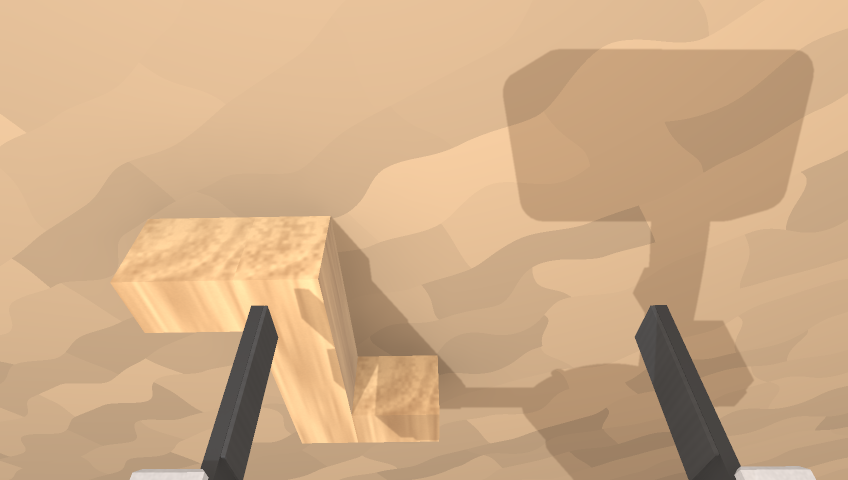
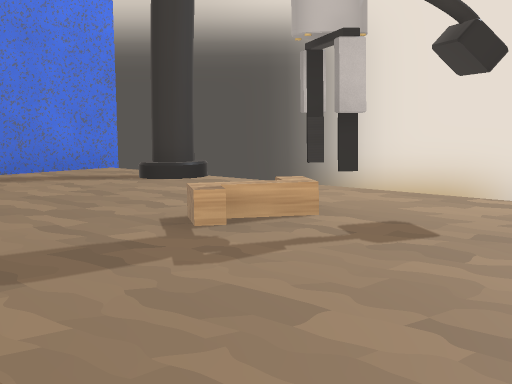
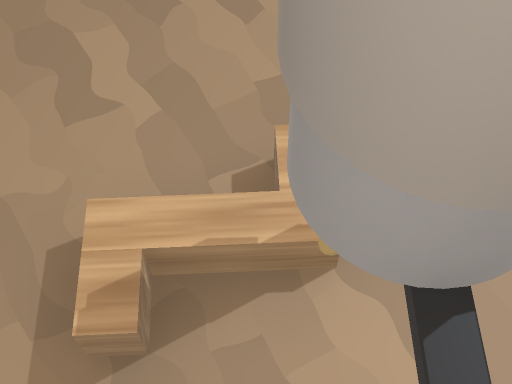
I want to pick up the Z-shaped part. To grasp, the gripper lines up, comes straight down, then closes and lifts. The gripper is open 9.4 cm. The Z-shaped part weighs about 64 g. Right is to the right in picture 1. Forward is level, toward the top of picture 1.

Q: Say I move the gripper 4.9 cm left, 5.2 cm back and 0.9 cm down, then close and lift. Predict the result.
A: The fingers miss it, and close on air.

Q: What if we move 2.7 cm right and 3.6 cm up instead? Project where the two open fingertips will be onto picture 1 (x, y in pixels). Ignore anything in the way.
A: [370, 464] and [832, 462]

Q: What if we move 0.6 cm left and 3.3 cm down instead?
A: [277, 232] and [587, 232]

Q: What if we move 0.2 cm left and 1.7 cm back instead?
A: [278, 358] and [615, 358]

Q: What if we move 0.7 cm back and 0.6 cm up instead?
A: [274, 357] and [641, 356]

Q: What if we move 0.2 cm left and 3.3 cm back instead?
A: [288, 388] and [601, 387]
